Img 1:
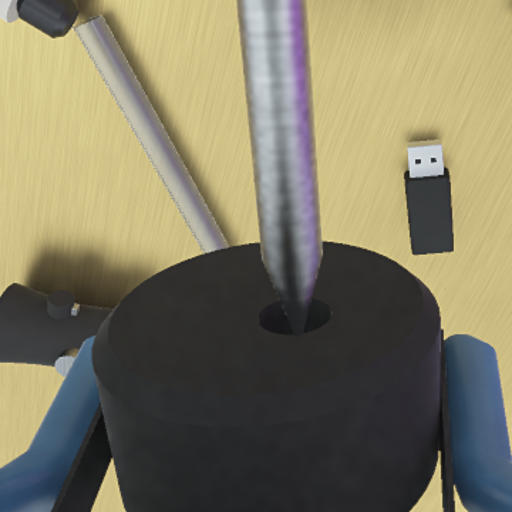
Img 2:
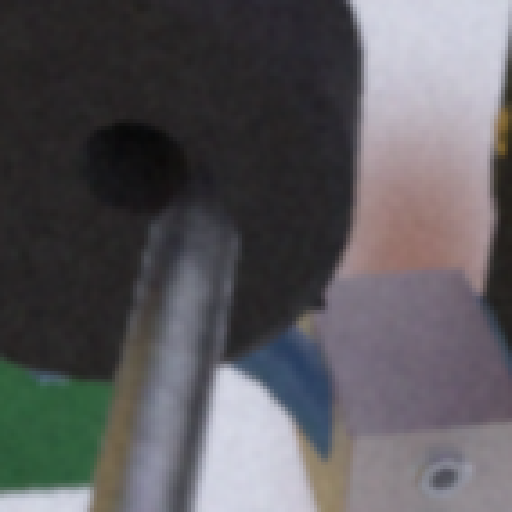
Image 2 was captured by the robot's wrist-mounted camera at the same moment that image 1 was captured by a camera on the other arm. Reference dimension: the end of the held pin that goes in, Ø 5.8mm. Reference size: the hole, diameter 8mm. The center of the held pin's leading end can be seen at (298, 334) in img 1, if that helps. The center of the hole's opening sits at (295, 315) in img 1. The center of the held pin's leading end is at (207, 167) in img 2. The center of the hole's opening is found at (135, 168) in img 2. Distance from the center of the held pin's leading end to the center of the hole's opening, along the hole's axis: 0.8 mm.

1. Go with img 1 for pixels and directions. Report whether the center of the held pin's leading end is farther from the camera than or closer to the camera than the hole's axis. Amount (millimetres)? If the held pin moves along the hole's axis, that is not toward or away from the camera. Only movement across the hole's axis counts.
5.3 mm closer
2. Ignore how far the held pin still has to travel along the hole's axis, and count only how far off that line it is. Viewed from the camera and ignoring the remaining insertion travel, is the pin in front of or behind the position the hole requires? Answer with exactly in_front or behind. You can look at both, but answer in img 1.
in_front
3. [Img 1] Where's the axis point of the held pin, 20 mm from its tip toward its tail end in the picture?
(283, 141)
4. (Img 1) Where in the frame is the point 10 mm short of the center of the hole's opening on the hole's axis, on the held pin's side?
(288, 230)
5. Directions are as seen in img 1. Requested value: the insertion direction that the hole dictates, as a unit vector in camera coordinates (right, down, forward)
[0.02, 0.93, 0.36]
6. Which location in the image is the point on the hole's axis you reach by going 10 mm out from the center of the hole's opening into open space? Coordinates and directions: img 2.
(113, 253)
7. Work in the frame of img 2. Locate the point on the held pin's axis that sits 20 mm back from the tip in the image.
(172, 351)
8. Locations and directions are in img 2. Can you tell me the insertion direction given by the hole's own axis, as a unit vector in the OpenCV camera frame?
[0.01, -0.59, 0.81]
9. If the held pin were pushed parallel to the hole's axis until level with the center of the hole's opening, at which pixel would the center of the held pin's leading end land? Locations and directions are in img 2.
(208, 161)
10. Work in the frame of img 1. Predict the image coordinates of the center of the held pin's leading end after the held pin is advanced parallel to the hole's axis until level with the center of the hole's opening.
(299, 341)
